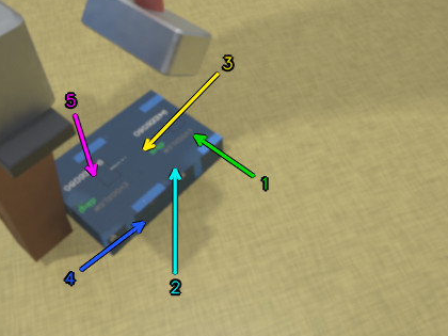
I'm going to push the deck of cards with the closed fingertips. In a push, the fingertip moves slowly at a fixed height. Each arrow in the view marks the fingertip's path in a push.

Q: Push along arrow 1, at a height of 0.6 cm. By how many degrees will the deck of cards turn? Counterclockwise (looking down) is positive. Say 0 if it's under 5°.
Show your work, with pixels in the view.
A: The push goes from (252, 175) to (195, 136).
In the view, it goes mostly left.
The center of mass is at (134, 164).
The push's line passes above the center of mass.
Pushing left, above the center of mass, turns it counterclockwise.
Answer: 25
